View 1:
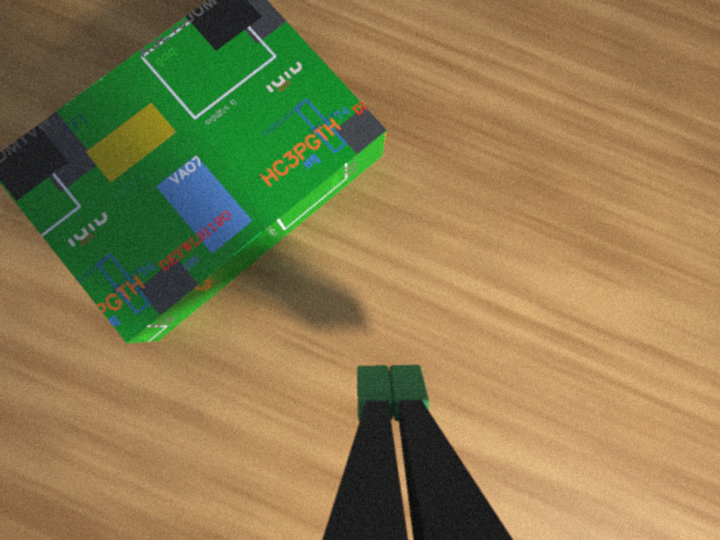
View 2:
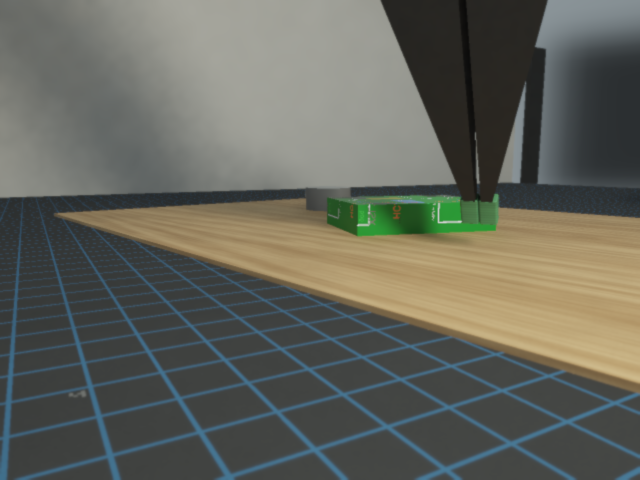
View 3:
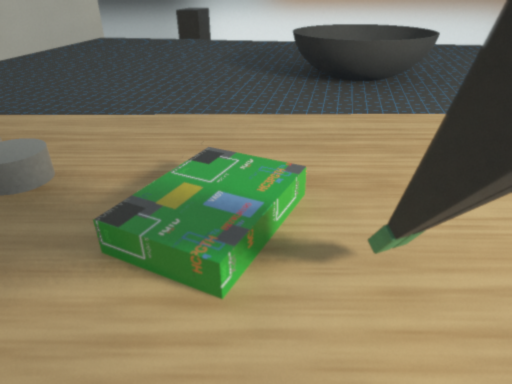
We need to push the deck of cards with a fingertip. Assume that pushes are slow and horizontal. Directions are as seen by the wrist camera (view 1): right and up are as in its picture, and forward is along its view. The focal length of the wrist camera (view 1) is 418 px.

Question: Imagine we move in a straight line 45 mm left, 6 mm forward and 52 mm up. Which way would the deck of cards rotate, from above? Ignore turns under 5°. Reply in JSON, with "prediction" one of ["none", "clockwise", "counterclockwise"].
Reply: {"prediction": "none"}

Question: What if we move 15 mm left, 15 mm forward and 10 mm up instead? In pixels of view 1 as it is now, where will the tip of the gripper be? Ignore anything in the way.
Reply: (336, 331)
